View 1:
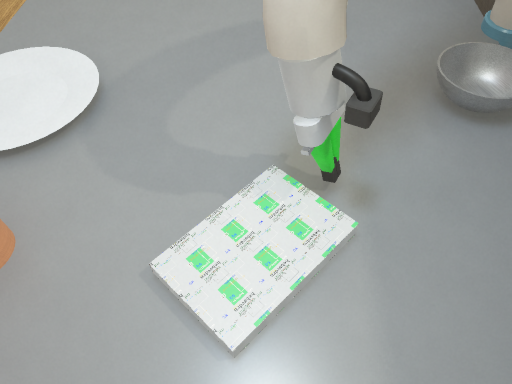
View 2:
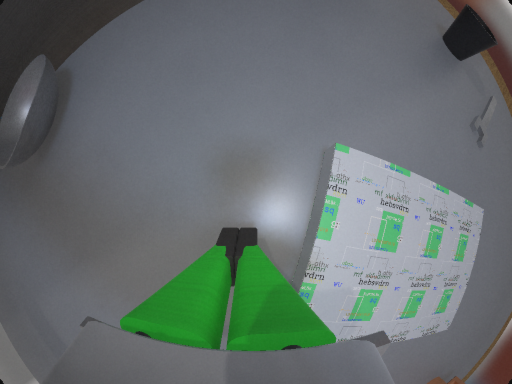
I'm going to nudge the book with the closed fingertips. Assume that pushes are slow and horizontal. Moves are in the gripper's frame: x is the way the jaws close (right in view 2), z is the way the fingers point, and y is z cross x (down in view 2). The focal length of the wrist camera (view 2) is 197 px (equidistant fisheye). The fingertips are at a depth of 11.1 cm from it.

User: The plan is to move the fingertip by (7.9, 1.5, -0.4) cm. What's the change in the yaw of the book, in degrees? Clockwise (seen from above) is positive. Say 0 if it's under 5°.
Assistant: 0

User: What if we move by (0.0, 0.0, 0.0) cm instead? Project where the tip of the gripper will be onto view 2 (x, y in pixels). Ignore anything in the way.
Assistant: (240, 240)

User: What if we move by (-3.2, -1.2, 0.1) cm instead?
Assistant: (185, 220)

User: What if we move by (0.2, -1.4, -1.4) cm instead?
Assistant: (240, 228)
